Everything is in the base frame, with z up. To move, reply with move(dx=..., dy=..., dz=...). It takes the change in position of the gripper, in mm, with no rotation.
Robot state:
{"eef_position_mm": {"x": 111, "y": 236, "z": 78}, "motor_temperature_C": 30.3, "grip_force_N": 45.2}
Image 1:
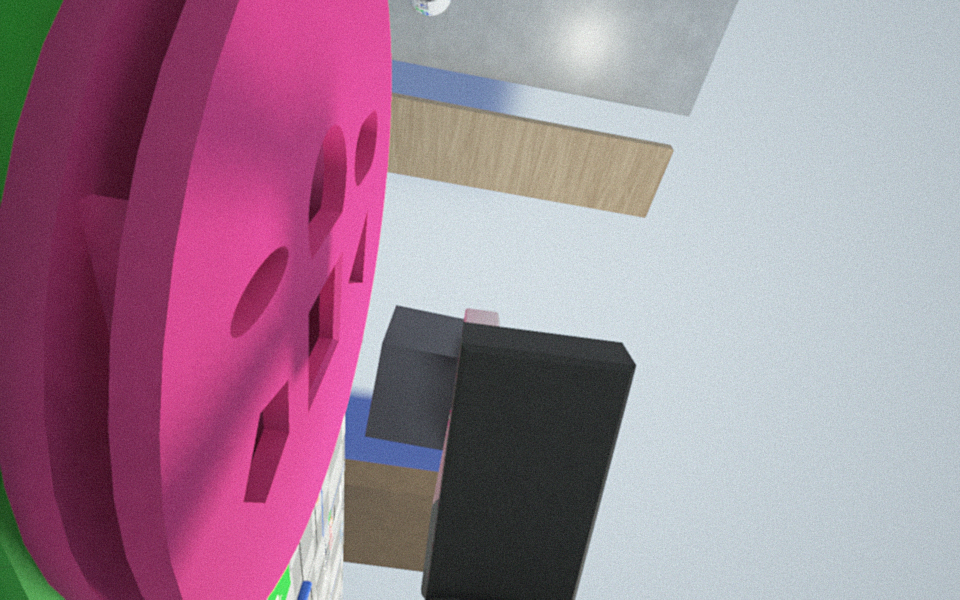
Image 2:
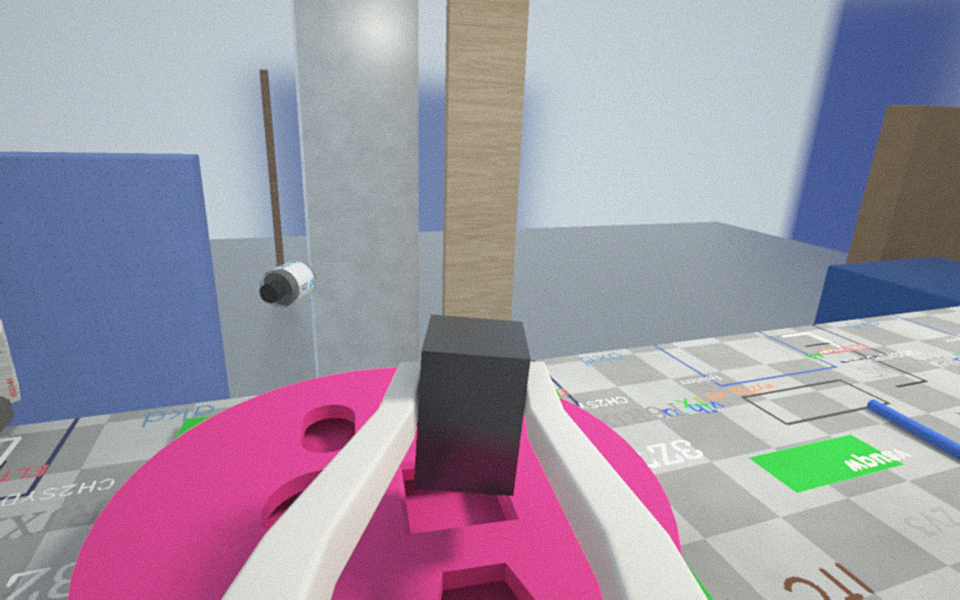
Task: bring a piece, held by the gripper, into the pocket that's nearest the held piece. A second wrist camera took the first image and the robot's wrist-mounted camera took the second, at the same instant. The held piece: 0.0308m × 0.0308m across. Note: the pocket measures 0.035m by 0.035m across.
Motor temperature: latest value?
30.3 C
